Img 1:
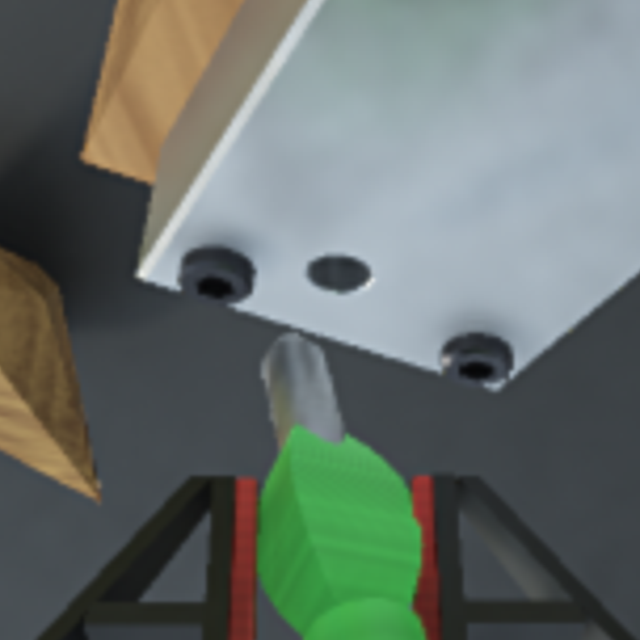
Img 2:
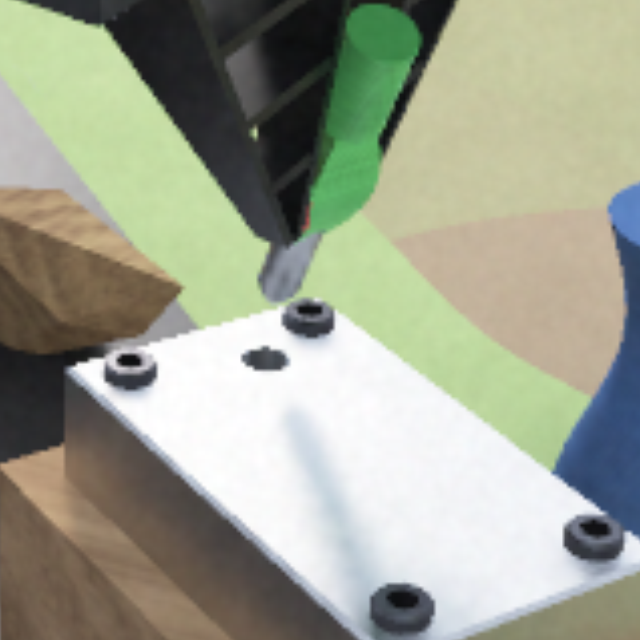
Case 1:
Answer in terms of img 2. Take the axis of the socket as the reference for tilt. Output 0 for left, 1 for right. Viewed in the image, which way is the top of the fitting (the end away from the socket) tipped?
1
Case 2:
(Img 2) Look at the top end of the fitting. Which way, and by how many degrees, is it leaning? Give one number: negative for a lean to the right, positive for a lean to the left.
-12°
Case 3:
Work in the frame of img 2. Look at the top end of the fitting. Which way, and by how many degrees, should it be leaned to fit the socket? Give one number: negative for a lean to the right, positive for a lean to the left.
+12°
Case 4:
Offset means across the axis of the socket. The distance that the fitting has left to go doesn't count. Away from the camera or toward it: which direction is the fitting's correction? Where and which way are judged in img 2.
Toward the camera.
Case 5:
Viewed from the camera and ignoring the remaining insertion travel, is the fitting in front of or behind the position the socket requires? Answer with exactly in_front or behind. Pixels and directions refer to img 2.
behind
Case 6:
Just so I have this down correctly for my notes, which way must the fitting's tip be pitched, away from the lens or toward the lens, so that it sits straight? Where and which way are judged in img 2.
Toward
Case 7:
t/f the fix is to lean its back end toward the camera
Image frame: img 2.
false
